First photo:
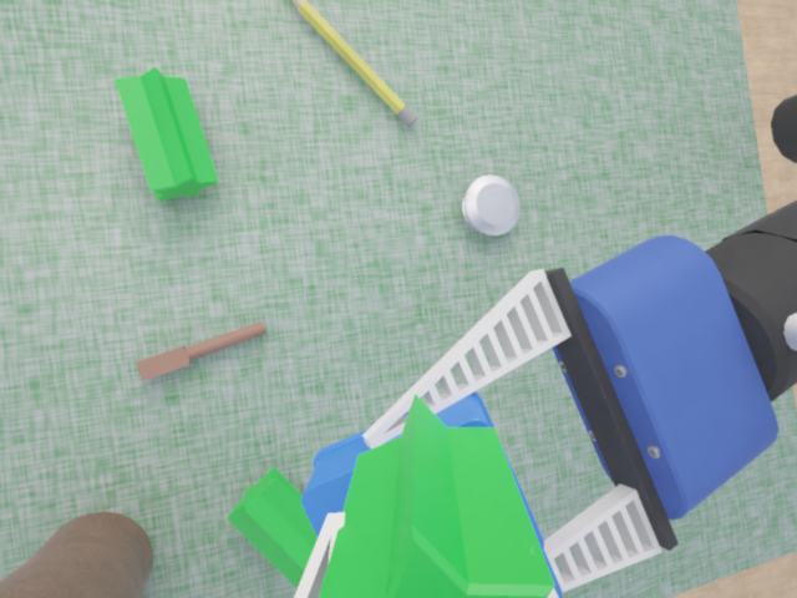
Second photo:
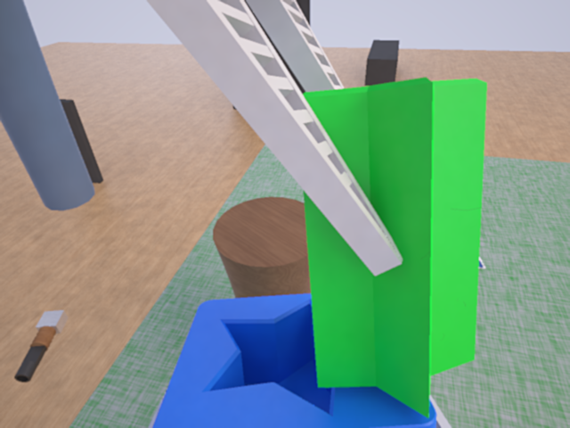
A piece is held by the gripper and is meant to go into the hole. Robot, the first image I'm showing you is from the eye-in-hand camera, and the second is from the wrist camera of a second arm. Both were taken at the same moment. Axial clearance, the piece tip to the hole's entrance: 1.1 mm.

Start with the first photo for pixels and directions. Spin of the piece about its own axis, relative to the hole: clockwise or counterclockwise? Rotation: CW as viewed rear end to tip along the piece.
clockwise
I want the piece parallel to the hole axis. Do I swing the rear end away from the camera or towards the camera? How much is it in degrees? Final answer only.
towards, 2 degrees
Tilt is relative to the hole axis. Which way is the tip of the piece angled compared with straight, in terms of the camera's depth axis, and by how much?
Toward the camera, 2°
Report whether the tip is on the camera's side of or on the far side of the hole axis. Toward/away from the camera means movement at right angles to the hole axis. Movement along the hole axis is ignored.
camera's side
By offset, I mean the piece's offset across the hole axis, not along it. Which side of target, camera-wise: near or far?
Near.
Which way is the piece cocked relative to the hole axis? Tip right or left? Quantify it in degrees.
right, 1 degree
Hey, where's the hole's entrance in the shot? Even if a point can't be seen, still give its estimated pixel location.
(432, 548)
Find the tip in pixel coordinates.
(430, 460)
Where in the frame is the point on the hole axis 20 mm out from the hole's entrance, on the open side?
(435, 588)
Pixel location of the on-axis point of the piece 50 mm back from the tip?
(435, 561)
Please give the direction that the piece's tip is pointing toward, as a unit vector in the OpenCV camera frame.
[0.04, -0.13, 0.99]
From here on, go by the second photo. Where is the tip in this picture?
(387, 360)
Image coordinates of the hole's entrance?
(289, 345)
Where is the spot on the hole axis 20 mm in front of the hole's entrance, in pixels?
(286, 287)
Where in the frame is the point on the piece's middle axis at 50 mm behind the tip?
(383, 187)
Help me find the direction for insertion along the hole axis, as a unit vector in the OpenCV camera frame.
[0.06, 0.96, 0.28]
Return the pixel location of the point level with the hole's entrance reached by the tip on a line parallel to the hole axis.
(387, 363)
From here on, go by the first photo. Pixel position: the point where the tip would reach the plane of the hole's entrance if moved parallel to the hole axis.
(430, 459)
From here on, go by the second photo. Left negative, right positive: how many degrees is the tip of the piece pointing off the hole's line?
2°
